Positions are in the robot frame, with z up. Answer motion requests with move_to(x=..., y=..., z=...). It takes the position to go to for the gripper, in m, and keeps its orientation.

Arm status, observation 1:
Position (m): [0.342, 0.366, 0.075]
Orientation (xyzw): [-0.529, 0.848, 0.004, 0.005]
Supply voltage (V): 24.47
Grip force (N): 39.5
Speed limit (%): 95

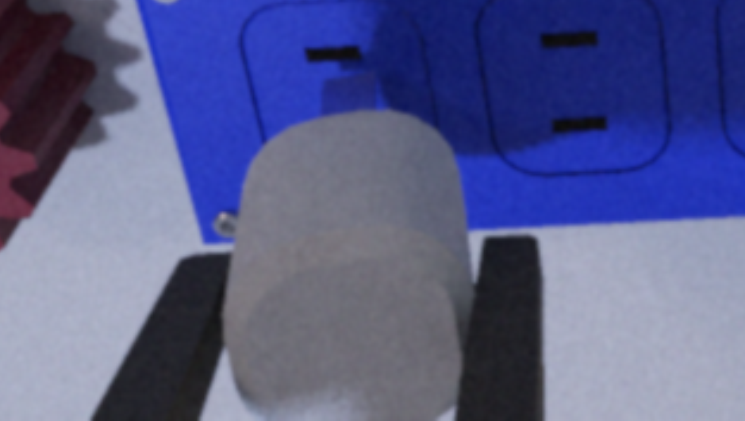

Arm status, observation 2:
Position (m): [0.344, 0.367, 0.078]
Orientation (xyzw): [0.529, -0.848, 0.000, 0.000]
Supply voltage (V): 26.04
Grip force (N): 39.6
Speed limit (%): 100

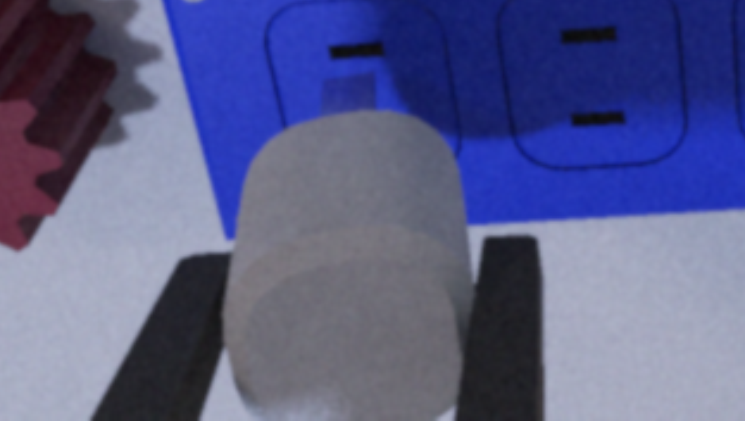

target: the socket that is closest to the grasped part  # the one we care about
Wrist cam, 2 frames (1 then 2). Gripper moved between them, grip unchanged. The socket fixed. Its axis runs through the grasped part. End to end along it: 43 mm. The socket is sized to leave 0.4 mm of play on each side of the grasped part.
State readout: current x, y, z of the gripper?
[0.344, 0.367, 0.078]

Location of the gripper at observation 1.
[0.342, 0.366, 0.075]
